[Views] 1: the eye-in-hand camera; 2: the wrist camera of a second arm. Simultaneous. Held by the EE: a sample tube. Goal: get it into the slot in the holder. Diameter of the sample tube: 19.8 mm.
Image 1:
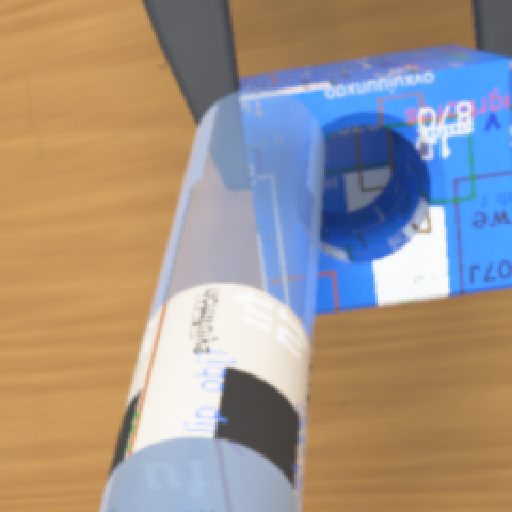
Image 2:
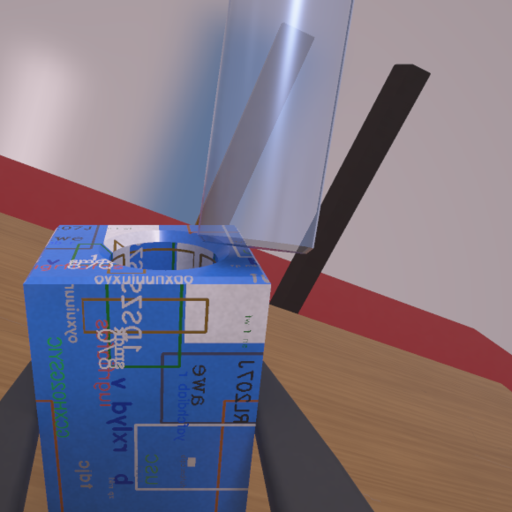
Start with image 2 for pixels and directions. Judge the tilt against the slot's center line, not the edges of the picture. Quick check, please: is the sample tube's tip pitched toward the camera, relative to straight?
Yes
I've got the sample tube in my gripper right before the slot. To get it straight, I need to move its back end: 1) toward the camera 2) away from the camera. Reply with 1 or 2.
1
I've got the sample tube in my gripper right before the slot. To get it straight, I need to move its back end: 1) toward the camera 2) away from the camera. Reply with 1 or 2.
1
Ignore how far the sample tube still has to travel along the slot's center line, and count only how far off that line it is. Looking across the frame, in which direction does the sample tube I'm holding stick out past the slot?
To the right.
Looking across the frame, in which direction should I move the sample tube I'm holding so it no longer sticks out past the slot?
To the left.
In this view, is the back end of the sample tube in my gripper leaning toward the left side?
No
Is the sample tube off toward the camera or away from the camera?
toward the camera
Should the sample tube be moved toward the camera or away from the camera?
away from the camera
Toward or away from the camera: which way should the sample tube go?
Away from the camera
